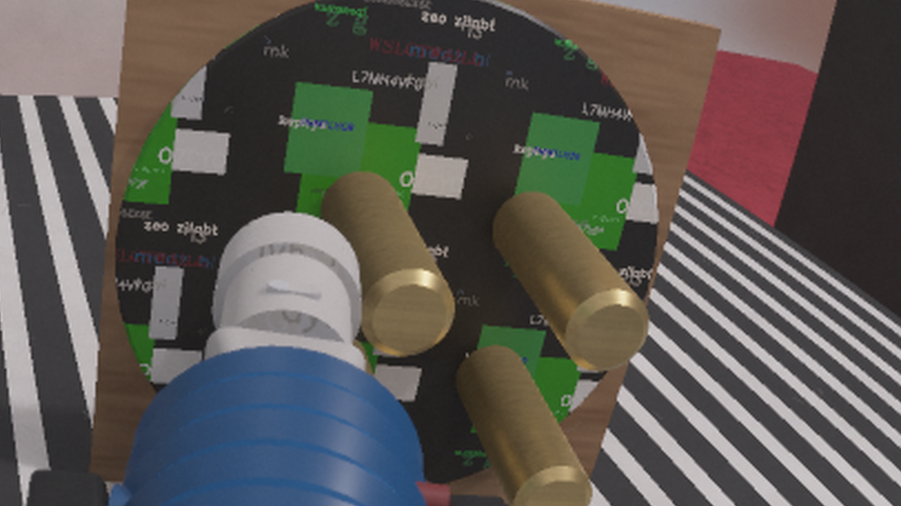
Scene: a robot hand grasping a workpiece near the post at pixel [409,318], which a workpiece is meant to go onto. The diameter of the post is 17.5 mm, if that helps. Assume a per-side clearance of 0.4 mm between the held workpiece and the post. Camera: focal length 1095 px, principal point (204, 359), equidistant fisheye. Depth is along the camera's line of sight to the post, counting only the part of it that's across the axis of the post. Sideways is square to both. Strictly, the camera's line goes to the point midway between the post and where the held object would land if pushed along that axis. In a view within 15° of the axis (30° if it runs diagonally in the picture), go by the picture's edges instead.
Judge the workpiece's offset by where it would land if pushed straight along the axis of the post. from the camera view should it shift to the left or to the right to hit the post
to the right
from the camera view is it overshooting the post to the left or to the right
to the left
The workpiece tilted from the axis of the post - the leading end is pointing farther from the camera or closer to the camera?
farther
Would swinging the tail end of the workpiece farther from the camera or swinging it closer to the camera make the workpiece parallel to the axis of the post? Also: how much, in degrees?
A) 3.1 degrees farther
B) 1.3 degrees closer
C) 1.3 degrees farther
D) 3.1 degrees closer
A
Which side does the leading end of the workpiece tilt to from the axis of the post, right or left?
right
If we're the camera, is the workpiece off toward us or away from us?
toward us
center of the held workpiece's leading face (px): (289, 277)
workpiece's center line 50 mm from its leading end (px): (278, 440)
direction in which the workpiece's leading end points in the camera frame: [0.09, -0.49, 0.87]
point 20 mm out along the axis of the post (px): (435, 375)
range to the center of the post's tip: 19.5 cm
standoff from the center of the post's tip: 2 mm
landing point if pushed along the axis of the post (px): (287, 271)
